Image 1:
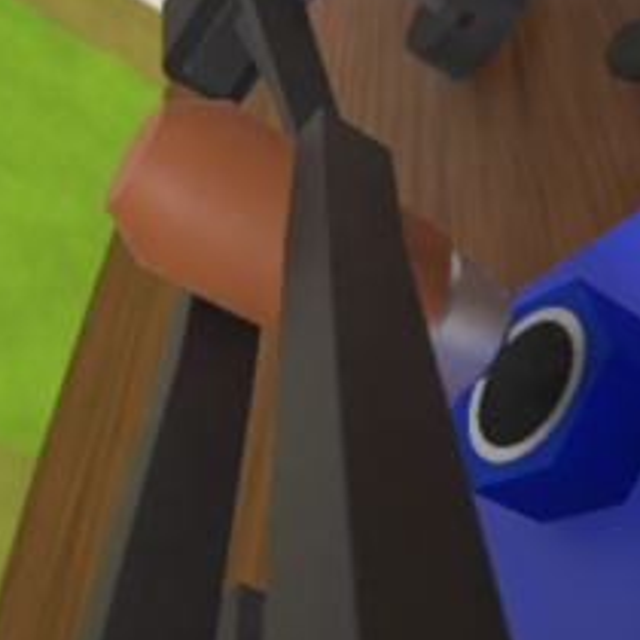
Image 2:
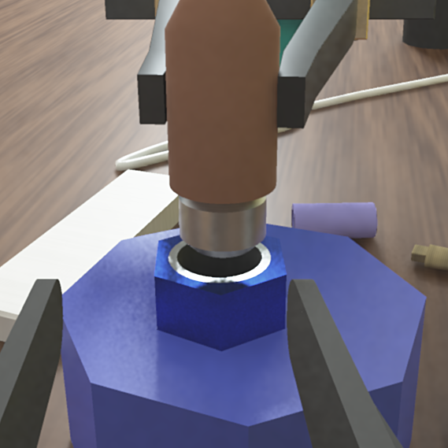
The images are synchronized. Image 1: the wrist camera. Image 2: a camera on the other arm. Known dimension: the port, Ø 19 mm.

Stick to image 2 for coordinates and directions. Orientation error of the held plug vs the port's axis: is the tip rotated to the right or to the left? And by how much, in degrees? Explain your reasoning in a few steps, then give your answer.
Tip at (222,244)
50 mm back along its center line: (222,6)
If it were straight, that would be at (219,8)
The difference has a component of 2.4 px to the right
At about 5.3 px/mm, that's 2.4 / 5.3 = 0.5 mm
Its rear end leans asin(0.5 / 50) = 1° that way, so its tip points to the left
So: 1° left

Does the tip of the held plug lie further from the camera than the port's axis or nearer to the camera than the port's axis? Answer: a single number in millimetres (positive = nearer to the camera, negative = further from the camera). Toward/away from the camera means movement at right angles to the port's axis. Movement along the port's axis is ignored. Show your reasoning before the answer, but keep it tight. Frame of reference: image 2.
Image 2: tip at (222,244), port at (219,256)
Image 1: tip at (480,343), port at (524,383)
Let g be the gap along the axis, d the offset away from image 2's camera, and s the offset to the right in image 2
s ≈ 0.7 mm
In image 2 it looks 2.7 mm out along the axis: 0.88 g + 0.48 d = 2.7
In image 1 it looks 7.9 mm out along the axis: 0.84 g - 0.48 d + 0.25 s = 7.9
Solving: g = 6.1 mm, d = -5.5 mm
So: 5.5

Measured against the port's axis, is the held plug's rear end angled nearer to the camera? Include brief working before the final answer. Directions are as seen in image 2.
Tip at (222,244)
50 mm back along its center line: (222,6)
If it were straight, that would be at (219,8)
The difference has a component of 1.5 px further from the camera
At about 0.97 px/mm, that's 1.5 / 0.97 = 1.5 mm
Its rear end leans asin(1.5 / 50) = 2° that way, so its tip points nearer to the camera
So: No

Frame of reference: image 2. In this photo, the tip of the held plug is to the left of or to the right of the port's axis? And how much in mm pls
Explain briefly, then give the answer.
Tip at (222,244), port at (219,256)
Gap along the axis ≈ 6.0 mm
Pushed straight in, it lands at (222,268)
Its miss has a component of 3.4 px to the right
Scale that way ≈ 4.57 px/mm
Offset = 3.4 / 4.57 = 0.7 mm
So: 0.7 mm right

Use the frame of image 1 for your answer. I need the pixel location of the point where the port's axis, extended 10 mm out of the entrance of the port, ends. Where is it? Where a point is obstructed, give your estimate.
(467,351)

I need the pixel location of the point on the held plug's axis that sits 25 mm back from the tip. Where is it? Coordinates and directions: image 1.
(328,261)

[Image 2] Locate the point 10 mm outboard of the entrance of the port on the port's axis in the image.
(218,216)

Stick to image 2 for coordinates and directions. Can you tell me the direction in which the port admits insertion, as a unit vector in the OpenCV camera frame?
[0.04, 0.92, 0.38]

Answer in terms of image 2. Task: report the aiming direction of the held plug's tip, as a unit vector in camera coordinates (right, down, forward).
[0.03, 0.94, 0.35]

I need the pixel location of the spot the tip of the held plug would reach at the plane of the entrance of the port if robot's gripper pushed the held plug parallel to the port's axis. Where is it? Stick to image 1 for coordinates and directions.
(512,361)

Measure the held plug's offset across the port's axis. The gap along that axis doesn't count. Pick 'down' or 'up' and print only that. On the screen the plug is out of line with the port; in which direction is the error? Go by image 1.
up

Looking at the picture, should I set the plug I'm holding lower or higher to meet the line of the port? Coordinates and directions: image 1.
lower
